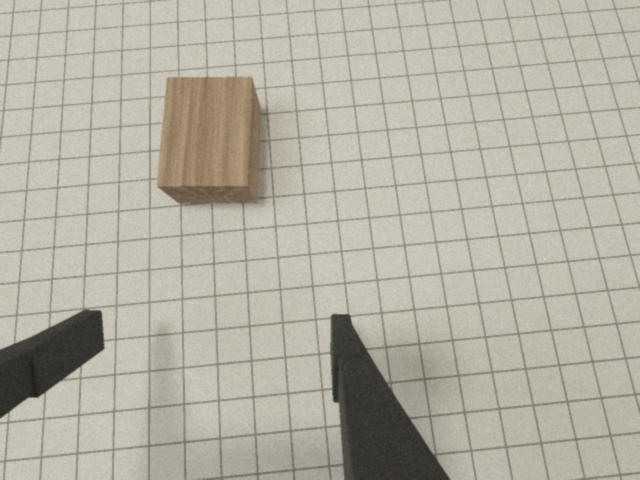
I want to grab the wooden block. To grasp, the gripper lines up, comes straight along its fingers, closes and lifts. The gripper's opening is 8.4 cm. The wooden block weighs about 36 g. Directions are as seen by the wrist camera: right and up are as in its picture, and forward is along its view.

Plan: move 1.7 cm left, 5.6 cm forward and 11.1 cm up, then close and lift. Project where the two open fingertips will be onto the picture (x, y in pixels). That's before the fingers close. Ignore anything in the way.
(135, 93) and (294, 95)

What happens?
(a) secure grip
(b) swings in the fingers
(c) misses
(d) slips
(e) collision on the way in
a

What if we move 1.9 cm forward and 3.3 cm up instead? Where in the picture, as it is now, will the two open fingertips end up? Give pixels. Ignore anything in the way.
(131, 239) and (329, 242)

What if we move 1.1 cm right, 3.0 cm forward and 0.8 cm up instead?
(169, 295) and (353, 298)

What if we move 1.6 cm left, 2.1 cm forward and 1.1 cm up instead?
(96, 291) and (290, 294)

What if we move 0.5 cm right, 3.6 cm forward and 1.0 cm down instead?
(162, 330) and (339, 333)

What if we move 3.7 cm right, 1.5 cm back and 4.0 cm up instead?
(188, 220) and (444, 224)
